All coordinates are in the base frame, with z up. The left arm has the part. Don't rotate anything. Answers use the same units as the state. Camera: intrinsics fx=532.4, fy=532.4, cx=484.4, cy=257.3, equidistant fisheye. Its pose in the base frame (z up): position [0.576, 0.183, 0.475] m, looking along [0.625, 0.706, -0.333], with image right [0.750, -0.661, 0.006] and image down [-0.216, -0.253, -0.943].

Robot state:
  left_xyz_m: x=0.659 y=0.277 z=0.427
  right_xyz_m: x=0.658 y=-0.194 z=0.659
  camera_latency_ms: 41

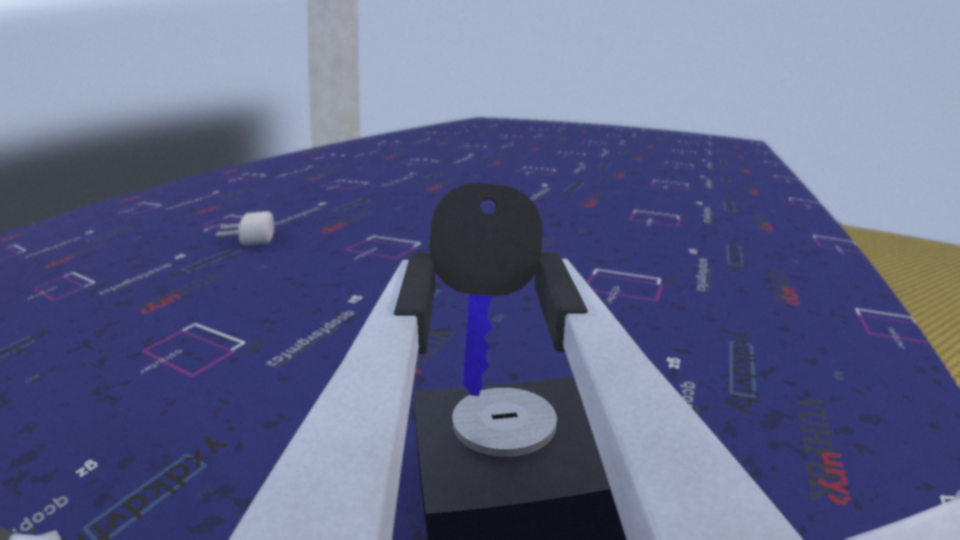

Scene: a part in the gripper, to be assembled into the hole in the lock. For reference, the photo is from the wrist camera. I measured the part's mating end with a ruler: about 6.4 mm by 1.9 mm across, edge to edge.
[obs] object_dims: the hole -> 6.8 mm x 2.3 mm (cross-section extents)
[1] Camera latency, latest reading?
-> 41 ms

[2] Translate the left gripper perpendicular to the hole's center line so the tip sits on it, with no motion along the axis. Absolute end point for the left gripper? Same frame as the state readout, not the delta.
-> x=0.666 y=0.273 z=0.427
